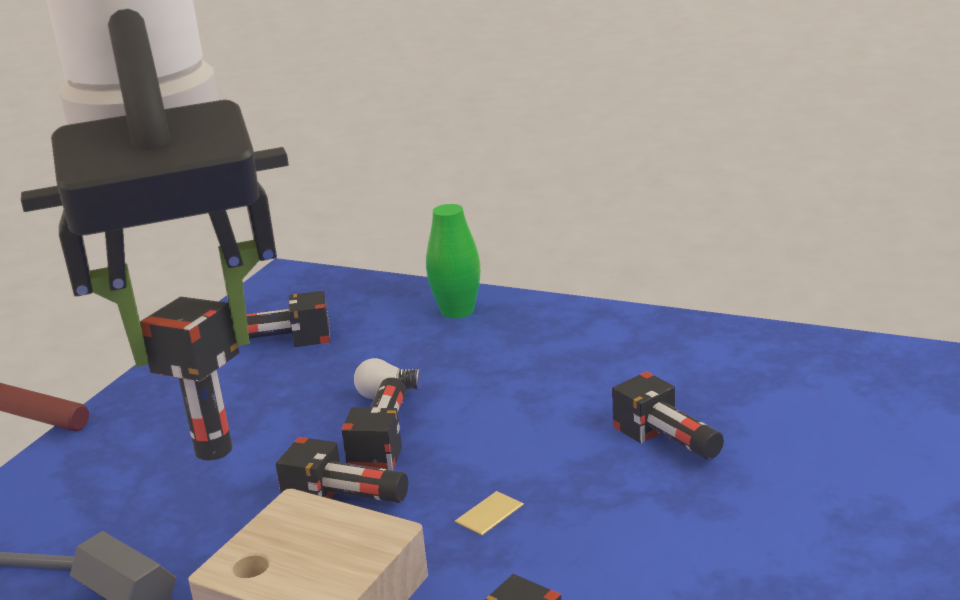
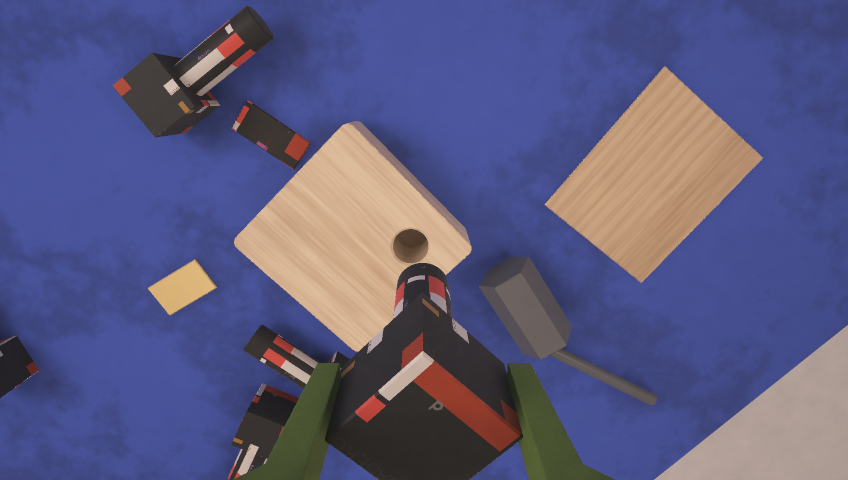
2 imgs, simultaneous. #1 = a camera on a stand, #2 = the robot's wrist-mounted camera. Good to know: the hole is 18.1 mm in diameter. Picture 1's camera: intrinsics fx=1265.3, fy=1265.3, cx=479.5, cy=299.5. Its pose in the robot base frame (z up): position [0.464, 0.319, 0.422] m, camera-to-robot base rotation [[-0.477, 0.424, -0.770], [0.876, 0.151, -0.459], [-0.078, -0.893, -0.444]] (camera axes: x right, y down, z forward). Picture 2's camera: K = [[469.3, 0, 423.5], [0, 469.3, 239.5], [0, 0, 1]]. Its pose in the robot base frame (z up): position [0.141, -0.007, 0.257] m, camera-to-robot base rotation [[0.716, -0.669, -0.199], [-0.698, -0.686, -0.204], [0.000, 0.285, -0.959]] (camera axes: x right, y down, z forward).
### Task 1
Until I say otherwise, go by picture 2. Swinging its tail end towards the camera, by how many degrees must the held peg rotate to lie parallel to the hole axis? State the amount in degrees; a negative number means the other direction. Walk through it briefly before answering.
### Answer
If it were straight, the held peg would be seen about 22° from end-on
It's seen about 25° from end-on
Its tail end leans 25 - 22 = 3° further from the camera, so its leading end points nearer to the camera
=> 3

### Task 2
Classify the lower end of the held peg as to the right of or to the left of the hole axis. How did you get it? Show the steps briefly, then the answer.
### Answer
Leading end at (422, 285), hole at (410, 247)
Gap along the axis ≈ 75.3 mm
Pushed straight in, it lands at (423, 228)
Its miss has a component of 11.4 px to the right
Scale that way ≈ 2.0 px/mm
Offset = 11.4 / 2.0 = 5.7 mm
=> right

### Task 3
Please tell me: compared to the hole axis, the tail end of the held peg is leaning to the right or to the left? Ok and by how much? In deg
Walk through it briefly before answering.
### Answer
Leading end at (422, 285)
50 mm back along its center line: (423, 372)
If it were straight, that would be at (422, 363)
The difference has a component of 2.0 px to the right
At about 4.13 px/mm, that's 2.0 / 4.13 = 0.5 mm
Its tail end leans asin(0.5 / 50) = 1° that way, so its leading end points to the left
=> 1 degree right

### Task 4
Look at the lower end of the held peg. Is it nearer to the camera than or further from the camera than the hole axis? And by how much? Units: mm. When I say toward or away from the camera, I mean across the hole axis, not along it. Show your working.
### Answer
Picture 2: leading end at (422, 285), hole at (410, 247)
Picture 1: leading end at (214, 451), hole at (250, 565)
Let g be the gap along the axis, d the offset away from picture 2's camera, and s the offset to the right in picture 2
s ≈ 5.7 mm
In picture 2 it looks 12.8 mm out along the axis: 0.3 g + 0.95 d - 0.04 s = 12.8
In picture 1 it looks 54.7 mm out along the axis: 0.8 g + 0.59 d + 0.02 s = 54.7
Solving: g = 75.8 mm, d = -10.2 mm
=> 10.2 mm nearer
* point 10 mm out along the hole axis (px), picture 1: (247, 549)
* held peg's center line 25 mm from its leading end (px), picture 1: (204, 404)
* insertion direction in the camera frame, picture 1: [0.08, 0.89, 0.44]
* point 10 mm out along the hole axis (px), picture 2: (410, 253)
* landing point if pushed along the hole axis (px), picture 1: (240, 579)
